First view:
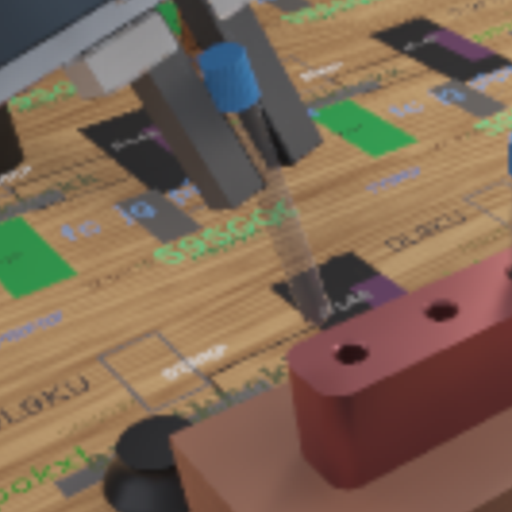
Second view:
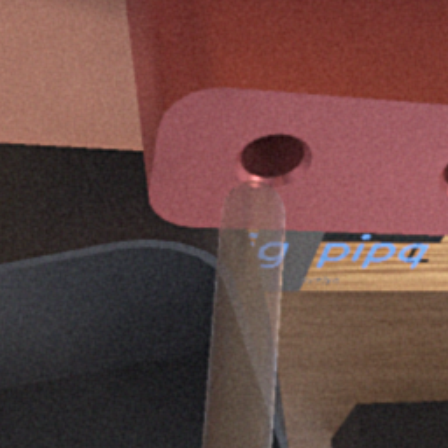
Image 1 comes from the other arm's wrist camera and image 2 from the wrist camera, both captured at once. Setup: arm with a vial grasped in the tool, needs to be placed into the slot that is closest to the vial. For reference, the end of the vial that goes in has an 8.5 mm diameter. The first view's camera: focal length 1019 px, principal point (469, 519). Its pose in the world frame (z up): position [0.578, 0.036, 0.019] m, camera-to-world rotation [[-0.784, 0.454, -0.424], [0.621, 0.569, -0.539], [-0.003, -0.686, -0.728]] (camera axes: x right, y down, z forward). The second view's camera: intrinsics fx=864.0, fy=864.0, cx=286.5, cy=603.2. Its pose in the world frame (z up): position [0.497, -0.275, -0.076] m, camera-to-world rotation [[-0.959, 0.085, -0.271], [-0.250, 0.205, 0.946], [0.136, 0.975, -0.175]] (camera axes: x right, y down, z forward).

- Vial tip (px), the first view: (319, 321)
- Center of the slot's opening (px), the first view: (350, 351)
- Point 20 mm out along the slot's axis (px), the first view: (344, 292)
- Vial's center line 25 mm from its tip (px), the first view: (292, 249)
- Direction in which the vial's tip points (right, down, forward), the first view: [0.16, 0.59, 0.79]
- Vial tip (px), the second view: (255, 189)
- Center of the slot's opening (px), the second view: (273, 162)
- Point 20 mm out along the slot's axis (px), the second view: (292, 288)
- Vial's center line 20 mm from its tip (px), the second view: (245, 322)
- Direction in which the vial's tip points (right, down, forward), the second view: [0.05, -0.97, 0.23]
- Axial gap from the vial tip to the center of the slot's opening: 9.3 mm
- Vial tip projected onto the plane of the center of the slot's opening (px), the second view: (246, 127)
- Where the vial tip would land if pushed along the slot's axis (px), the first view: (322, 348)

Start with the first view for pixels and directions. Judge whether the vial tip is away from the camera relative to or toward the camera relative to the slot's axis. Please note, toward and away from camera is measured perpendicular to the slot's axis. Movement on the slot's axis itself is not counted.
Away

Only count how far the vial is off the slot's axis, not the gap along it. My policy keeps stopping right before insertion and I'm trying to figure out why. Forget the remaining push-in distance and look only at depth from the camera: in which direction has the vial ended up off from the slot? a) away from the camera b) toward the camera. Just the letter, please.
a

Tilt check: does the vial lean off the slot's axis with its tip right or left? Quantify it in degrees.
10.0° right

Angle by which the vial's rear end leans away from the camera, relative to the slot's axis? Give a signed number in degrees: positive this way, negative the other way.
-5.3

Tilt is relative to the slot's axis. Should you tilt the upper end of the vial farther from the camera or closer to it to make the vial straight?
farther

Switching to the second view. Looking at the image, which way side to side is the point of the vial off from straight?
Right

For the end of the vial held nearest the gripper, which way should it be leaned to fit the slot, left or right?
right
